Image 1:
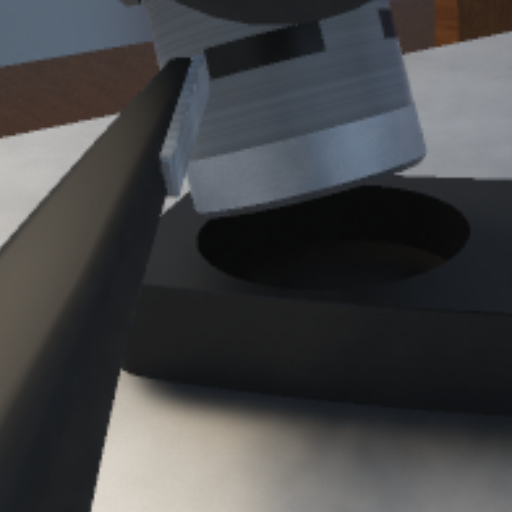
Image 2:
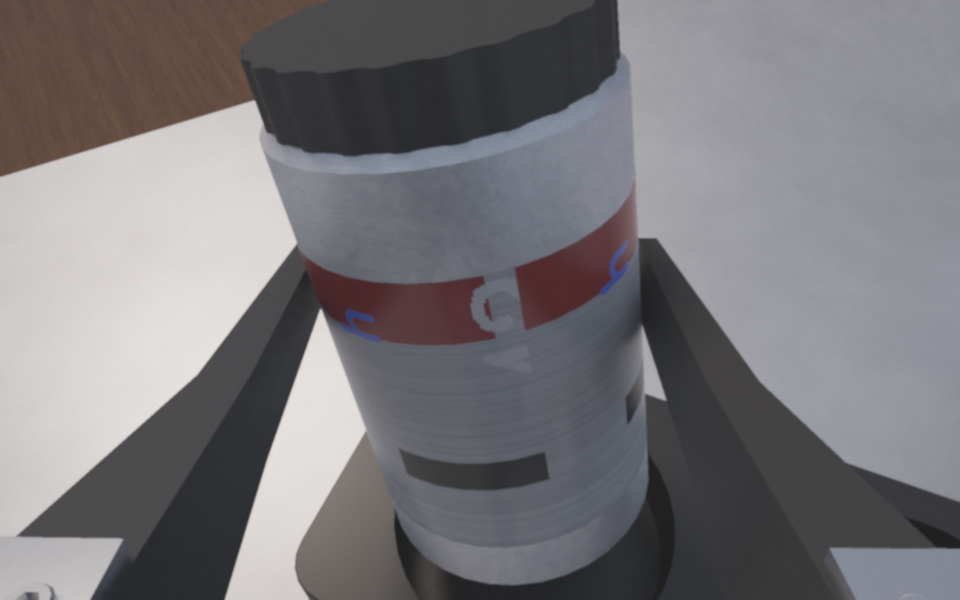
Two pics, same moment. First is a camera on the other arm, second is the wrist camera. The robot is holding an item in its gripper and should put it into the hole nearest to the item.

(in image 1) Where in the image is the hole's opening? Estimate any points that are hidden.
[333, 230]
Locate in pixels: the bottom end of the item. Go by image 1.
[313, 187]
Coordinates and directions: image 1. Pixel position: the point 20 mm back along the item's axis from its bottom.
[294, 117]
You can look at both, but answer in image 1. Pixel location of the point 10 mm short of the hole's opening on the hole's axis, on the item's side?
[331, 196]
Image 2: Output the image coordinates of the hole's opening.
[533, 510]
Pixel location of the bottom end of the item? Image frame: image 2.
[519, 474]
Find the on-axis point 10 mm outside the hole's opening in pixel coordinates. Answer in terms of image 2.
[536, 494]
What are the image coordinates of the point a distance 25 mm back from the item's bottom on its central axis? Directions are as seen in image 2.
[505, 404]
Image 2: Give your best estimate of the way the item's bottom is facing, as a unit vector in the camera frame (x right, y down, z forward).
[0.17, 0.81, 0.57]
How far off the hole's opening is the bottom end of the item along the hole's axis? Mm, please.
11 mm
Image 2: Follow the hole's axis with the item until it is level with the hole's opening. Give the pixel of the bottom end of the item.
[517, 491]
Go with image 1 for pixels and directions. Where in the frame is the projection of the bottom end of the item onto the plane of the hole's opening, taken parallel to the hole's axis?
[315, 224]
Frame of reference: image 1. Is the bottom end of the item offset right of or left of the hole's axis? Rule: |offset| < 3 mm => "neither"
Left
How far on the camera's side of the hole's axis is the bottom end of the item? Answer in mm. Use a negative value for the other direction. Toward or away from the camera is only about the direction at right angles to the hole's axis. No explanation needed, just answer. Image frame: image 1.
-5
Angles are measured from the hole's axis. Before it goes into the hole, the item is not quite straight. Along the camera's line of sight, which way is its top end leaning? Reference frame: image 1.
Away from the camera
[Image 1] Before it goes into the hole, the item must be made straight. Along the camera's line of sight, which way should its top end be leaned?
Toward the camera
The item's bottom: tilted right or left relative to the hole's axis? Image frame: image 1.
Right
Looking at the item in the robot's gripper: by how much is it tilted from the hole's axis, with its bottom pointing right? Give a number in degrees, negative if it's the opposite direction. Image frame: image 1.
12
